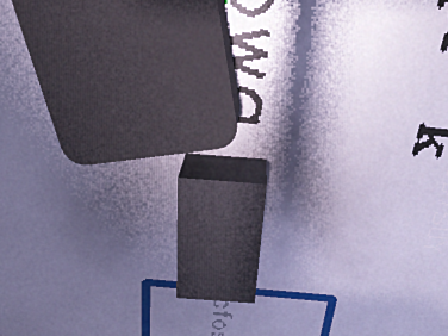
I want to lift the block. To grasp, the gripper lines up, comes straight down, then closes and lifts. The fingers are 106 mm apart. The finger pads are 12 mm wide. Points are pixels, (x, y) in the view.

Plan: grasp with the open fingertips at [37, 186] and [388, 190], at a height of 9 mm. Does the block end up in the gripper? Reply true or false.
true
